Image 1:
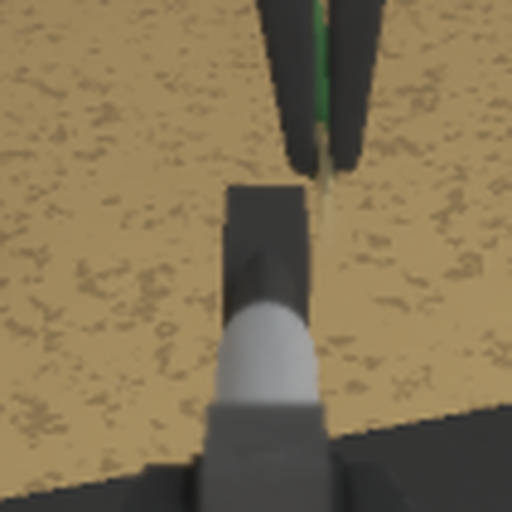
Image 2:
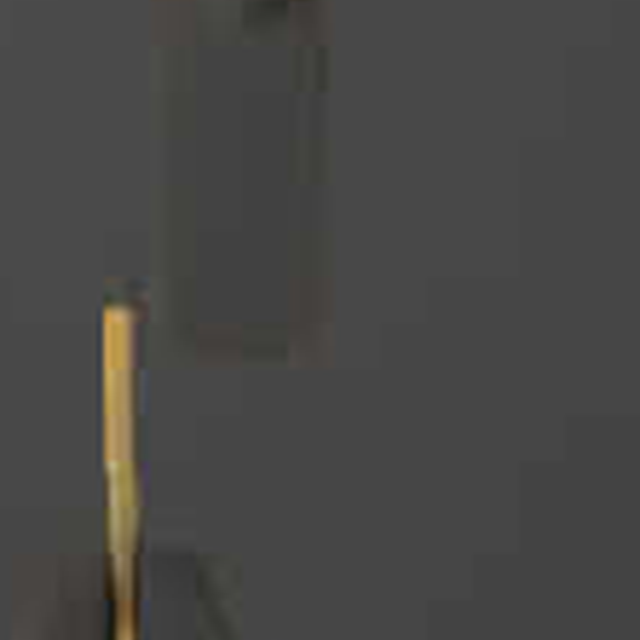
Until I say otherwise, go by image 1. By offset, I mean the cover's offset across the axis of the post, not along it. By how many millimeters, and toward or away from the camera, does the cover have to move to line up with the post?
2 mm toward the camera.
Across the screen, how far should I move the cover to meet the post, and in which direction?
8 mm to the right
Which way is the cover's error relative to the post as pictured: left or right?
Left
